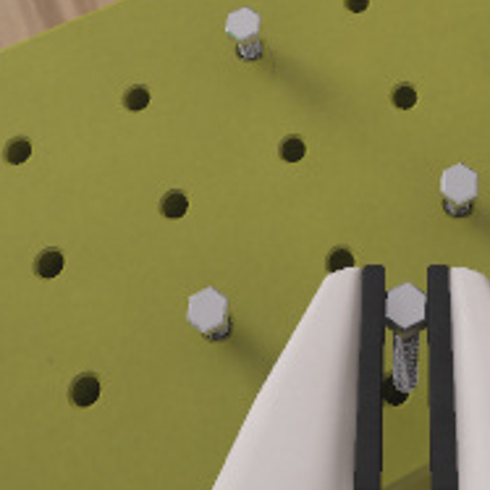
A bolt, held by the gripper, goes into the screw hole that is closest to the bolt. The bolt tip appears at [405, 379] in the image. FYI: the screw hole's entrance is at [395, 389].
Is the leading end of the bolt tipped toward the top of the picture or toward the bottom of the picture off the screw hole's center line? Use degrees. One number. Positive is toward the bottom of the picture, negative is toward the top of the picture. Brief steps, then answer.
Leading end at [405, 379]
20 mm back along its center line: [405, 317]
If it were straight, that would be at [403, 344]
The difference has a component of 27.3 px toward the top of the picture
At about 10.12 px/mm, that's 27.3 / 10.12 = 2.7 mm
Its upper end leans asin(2.7 / 20) = 8° that way, so its leading end points toward the bottom of the picture
=> 8

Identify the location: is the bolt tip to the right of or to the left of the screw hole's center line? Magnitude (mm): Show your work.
Leading end at [405, 379], screw hole at [395, 389]
Gap along the axis ≈ 3.5 mm
Pushed straight in, it lands at [406, 385]
Its miss has a component of 10.6 px right
Scale that way ≈ 8.15 px/mm
Offset = 10.6 / 8.15 = 1.3 mm
=> right, 1.3 mm
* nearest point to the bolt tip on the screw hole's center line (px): [394, 383]
